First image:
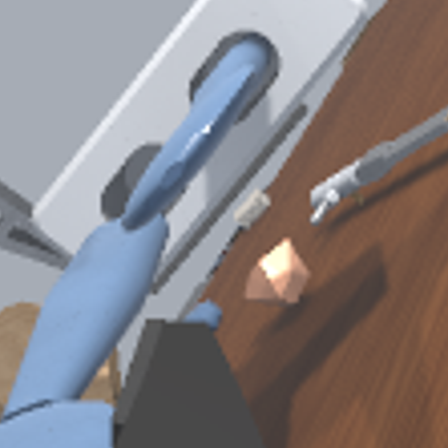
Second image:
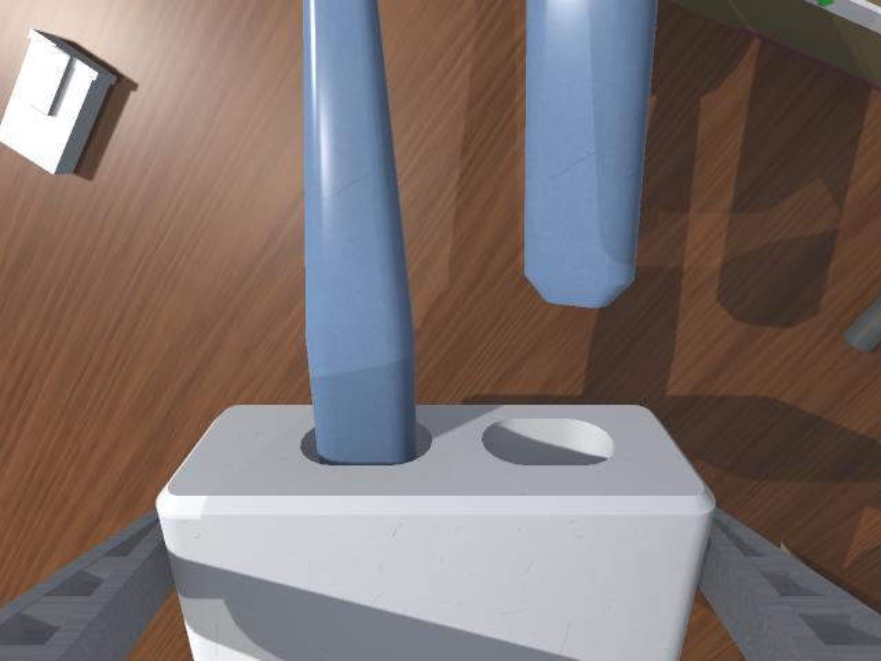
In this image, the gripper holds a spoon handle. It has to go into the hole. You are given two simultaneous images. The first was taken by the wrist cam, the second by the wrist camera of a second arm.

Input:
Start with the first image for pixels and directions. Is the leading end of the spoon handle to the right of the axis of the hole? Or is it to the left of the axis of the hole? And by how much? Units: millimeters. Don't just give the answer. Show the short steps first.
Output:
Leading end at (129, 234), hole at (144, 190)
Gap along the axis ≈ 23.5 mm
Pushed straight in, it lands at (145, 210)
Its miss has a component of 0.6 px to the right
Scale that way ≈ 4.78 px/mm
Offset = 0.6 / 4.78 = 0.1 mm
So: right, 0.1 mm
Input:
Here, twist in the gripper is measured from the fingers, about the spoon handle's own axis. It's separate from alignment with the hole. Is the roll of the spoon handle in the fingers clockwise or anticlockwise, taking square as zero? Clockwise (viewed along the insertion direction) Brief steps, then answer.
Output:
Across its leading end, its midline runs from (124, 222) to (135, 247)
Square in the fingers, that would run from (129, 221) to (129, 248)
So it's rolled about 22° anticlockwise
So: anticlockwise
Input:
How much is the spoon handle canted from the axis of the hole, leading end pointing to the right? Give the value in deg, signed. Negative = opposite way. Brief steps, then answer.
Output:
Leading end at (129, 234)
50 mm back along its center line: (96, 297)
If it were straight, that would be at (83, 305)
The difference has a component of 13.8 px to the right
At about 6.46 px/mm, that's 13.8 / 6.46 = 2.1 mm
Its tail end leans asin(2.1 / 50) = 2° that way, so its leading end points to the left
So: -2
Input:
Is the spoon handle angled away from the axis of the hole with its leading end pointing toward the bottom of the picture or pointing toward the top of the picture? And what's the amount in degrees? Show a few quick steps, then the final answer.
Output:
Leading end at (129, 234)
50 mm back along its center line: (96, 297)
If it were straight, that would be at (83, 305)
The difference has a component of 7.9 px toward the top of the picture
At about 6.29 px/mm, that's 7.9 / 6.29 = 1.3 mm
Its tail end leans asin(1.3 / 50) = 1° that way, so its leading end points toward the bottom of the picture
So: down, 1°
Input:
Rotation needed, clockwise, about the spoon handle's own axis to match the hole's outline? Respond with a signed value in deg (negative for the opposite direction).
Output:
-29
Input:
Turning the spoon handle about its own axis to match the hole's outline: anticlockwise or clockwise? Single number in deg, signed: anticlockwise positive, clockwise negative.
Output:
29
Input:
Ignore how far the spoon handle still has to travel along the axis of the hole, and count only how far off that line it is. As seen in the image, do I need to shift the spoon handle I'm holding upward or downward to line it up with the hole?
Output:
upward
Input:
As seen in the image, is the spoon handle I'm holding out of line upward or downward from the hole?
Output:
downward
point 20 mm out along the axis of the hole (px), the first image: (131, 209)
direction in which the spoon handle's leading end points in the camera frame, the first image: [0.00, -0.15, 0.99]
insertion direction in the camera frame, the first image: [0.04, -0.17, 0.98]
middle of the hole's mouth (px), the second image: (547, 440)
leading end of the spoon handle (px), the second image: (576, 300)
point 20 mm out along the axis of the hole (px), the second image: (557, 328)
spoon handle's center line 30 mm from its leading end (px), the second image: (586, 87)
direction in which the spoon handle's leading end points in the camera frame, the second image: [0.05, 0.93, 0.35]
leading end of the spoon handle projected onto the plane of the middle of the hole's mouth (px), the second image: (563, 431)
